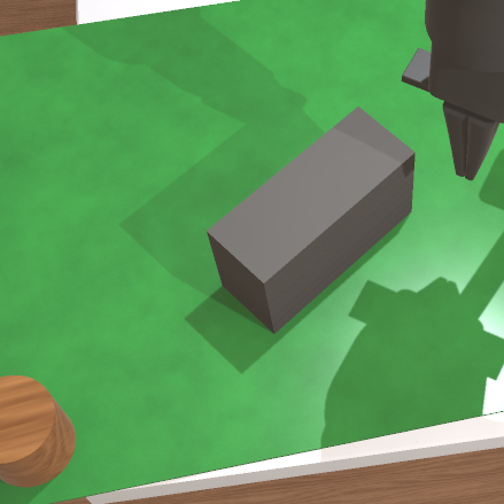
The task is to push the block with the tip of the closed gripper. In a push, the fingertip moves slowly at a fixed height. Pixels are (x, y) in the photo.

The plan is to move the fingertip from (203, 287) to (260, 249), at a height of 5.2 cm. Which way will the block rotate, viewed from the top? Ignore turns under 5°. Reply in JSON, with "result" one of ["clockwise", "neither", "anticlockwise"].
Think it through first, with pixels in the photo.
In the photo, it goes mostly right.
The center of mass is at (316, 220). Projected to the push's height, it's at (315, 211).
The push's line passes through the center of mass.
Pushing right, through the center of mass, slides it with almost no turn.
Answer: {"result": "neither"}
